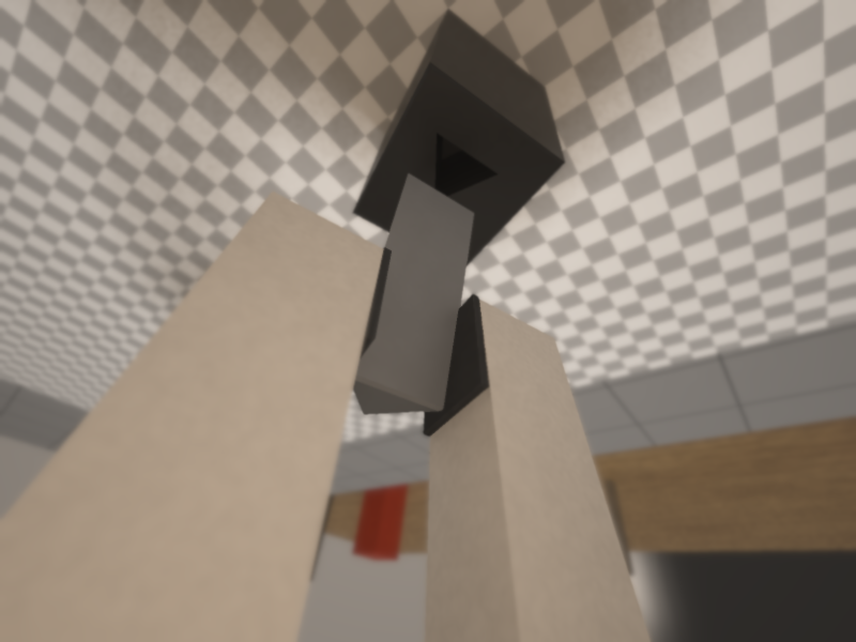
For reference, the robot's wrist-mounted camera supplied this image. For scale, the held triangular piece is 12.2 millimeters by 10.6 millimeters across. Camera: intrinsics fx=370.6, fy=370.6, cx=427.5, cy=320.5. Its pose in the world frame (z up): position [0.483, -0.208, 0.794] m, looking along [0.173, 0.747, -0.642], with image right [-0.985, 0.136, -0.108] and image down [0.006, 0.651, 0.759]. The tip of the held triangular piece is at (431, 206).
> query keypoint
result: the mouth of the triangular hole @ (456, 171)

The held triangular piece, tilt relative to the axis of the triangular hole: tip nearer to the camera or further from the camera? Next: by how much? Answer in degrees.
nearer, 6.2 degrees

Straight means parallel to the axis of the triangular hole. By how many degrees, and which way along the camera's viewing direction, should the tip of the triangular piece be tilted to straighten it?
6.2° away from the camera

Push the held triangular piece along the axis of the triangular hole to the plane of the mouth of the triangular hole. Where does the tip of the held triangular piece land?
(436, 178)

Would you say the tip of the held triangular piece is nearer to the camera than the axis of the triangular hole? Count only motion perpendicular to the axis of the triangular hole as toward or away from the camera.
no

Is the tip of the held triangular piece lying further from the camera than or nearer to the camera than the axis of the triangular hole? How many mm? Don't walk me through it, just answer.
further, 1.9 mm

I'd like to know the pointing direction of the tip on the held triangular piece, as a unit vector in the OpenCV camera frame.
[0.16, -0.82, 0.55]

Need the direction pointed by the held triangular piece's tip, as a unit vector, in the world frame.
[-0.07, -0.09, -0.99]

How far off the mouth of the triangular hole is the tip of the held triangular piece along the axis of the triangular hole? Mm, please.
9.1 mm

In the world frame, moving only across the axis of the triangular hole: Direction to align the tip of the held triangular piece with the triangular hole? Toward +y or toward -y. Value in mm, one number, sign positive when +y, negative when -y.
-1.0

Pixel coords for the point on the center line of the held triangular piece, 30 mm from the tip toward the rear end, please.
(392, 368)

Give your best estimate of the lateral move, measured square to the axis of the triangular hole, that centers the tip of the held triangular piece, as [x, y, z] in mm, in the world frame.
[-3.6, -1.0, 0.0]

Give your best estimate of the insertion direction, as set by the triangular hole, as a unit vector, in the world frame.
[0.00, 0.00, -1.00]

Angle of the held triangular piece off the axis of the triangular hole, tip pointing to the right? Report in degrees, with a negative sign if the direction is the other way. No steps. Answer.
+2.5

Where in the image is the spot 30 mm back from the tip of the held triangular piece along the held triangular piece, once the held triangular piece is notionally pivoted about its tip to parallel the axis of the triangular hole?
(404, 356)
